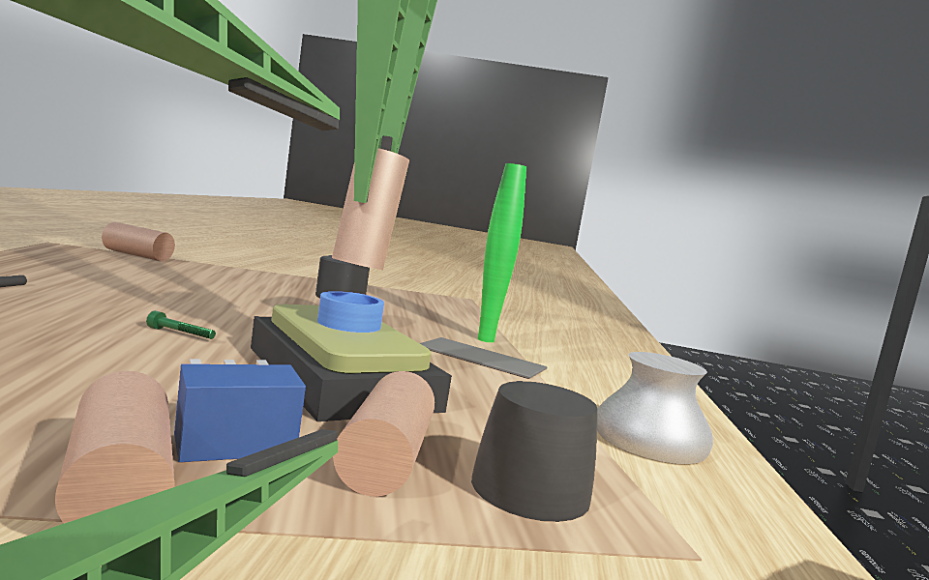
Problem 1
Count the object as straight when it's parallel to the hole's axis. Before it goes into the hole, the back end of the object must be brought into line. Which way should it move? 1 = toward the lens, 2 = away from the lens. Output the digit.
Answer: 1

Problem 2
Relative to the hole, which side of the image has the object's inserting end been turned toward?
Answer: Left

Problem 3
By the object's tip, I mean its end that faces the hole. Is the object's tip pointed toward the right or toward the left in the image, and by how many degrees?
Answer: Toward the left, 6°

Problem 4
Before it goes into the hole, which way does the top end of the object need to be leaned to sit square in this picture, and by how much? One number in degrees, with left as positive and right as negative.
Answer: 6°
